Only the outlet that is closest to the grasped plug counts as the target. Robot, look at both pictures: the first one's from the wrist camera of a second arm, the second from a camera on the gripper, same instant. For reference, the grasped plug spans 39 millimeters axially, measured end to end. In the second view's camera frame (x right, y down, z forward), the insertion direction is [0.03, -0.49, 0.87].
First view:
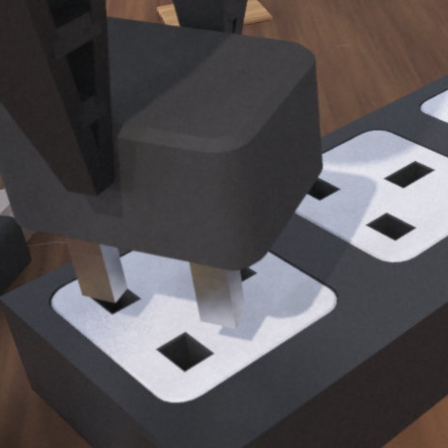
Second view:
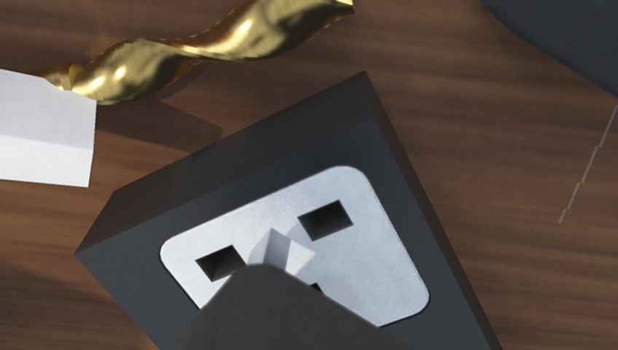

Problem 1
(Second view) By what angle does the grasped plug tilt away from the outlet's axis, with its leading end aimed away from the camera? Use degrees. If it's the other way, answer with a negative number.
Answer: -1
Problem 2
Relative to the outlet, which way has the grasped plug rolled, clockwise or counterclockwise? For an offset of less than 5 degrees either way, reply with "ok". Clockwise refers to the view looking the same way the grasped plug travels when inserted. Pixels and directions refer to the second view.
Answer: counterclockwise
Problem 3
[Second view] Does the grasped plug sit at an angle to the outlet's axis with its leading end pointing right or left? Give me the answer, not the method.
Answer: right
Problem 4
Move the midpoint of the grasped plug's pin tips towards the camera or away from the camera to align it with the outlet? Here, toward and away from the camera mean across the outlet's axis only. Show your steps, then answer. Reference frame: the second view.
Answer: The second view: leading end at [281, 308], outlet at [296, 278]
The first view: leading end at [190, 271], outlet at [192, 297]
Let g be the gap along the axis, d the offset away from the second view's camera, and s the offset to the right in the second view
s ≈ -2.4 mm
In the second view it looks 5.4 mm out along the axis: 0.65 g + 0.76 d + 0.01 s = 5.4
In the first view it looks 0.5 mm across the axis (right is positive): 1.0 d + 0.07 s = 0.5
Solving: g = 7.6 mm, d = 0.7 mm
Final answer: towards
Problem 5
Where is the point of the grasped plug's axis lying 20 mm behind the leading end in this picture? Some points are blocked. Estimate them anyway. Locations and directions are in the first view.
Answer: [171, 176]
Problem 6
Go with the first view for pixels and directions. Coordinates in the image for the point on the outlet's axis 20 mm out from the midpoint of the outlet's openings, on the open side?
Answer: [173, 205]
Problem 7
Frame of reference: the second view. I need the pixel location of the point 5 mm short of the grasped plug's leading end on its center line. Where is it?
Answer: [277, 329]
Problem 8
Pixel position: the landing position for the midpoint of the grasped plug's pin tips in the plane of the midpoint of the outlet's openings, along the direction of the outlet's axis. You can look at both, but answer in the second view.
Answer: [284, 280]
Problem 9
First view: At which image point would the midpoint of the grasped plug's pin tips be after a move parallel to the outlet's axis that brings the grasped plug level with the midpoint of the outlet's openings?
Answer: [197, 305]
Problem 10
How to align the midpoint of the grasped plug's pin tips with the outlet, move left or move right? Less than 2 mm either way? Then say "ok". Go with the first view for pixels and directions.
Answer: ok
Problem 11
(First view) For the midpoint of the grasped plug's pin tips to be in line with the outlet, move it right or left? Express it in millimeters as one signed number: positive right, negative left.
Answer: -0.5
